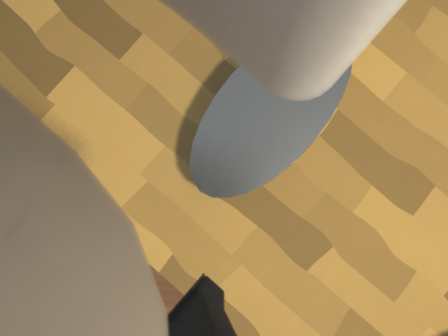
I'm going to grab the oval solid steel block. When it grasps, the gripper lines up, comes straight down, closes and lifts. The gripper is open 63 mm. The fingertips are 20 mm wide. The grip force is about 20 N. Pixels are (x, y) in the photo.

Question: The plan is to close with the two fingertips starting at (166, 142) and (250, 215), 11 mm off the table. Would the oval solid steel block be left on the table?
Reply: Yes.
